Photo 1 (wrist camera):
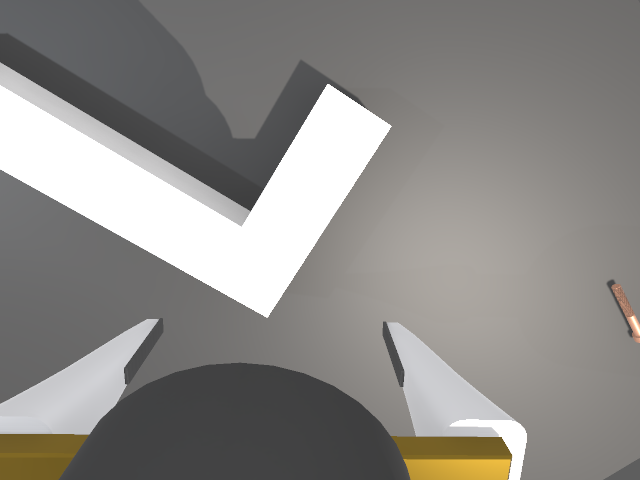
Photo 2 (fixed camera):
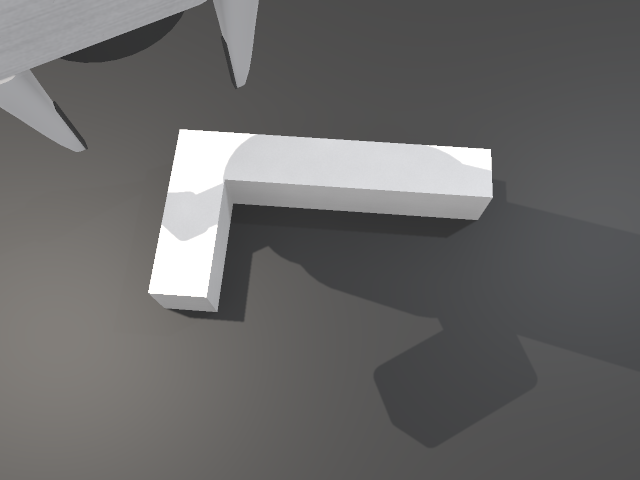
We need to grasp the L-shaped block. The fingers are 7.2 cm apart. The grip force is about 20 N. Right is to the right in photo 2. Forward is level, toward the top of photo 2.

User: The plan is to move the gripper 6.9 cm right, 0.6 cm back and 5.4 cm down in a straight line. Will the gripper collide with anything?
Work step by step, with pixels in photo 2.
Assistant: Path of the gripper's tip: (161, 114) to (312, 179)
Height above the table: 6.4 cm to 1.0 cm
After 5.6 cm, a finger hits the L-shaped block at (199, 190).
Answer: Yes
